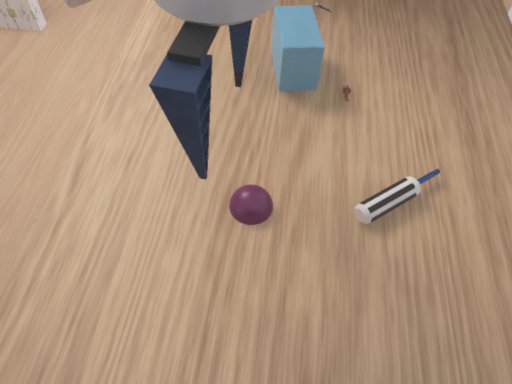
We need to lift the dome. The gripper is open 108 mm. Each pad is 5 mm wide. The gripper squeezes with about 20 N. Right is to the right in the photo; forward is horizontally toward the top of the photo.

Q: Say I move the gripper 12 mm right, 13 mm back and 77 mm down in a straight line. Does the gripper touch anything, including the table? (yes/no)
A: no
